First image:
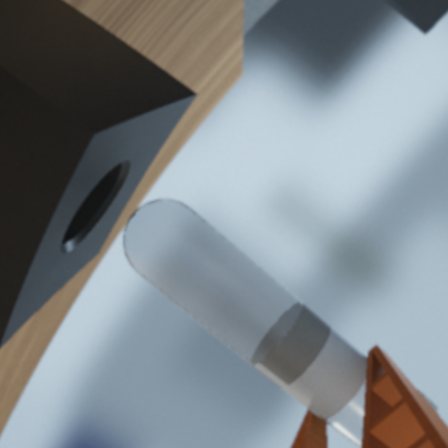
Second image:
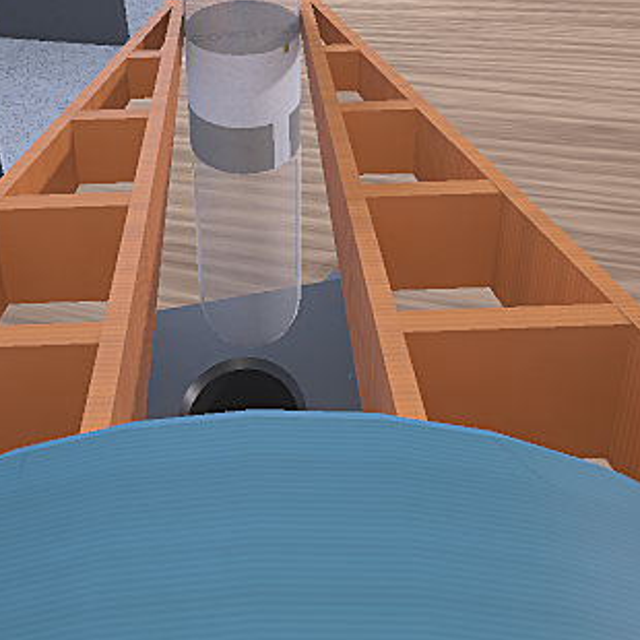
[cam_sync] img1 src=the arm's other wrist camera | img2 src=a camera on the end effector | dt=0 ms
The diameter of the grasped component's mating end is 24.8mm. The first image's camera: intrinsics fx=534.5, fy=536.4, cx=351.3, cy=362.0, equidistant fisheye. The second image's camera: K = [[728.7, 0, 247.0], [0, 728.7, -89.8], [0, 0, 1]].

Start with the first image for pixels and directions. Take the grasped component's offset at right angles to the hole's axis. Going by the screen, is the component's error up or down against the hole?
The error is up on the screen.
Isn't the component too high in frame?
Yes
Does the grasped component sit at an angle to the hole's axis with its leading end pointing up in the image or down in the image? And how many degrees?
up, 3°
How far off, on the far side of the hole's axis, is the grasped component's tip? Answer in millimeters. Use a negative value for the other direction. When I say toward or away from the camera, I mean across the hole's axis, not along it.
16.7
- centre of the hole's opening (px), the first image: [95, 206]
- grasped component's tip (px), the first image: [133, 214]
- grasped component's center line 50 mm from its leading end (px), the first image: [260, 319]
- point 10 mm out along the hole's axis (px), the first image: [124, 228]
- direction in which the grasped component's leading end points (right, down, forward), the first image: [-0.72, -0.60, -0.34]
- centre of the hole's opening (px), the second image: [242, 414]
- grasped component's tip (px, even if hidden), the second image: [251, 327]
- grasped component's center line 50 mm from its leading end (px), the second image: [246, 161]
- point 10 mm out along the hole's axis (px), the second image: [238, 383]
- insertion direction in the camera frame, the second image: [0.08, 0.94, 0.32]
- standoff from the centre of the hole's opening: 7.0 mm
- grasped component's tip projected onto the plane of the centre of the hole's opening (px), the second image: [253, 348]
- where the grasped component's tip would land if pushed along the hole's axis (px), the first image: [115, 201]
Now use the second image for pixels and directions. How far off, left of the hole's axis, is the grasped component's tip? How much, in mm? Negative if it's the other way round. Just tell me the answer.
-4.3
